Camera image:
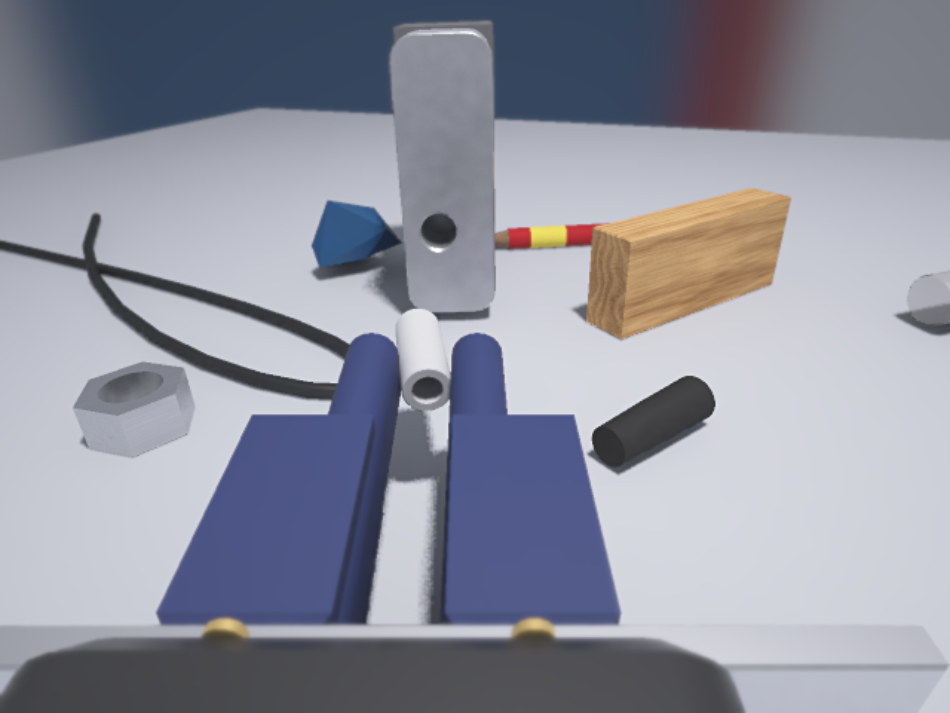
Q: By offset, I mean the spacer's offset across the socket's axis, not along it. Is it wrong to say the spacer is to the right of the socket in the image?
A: Yes
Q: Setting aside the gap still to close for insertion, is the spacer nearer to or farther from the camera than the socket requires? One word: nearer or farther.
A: farther
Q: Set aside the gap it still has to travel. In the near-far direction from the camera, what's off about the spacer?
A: It's too far from the camera.
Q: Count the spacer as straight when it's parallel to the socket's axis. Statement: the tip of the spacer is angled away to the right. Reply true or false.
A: false
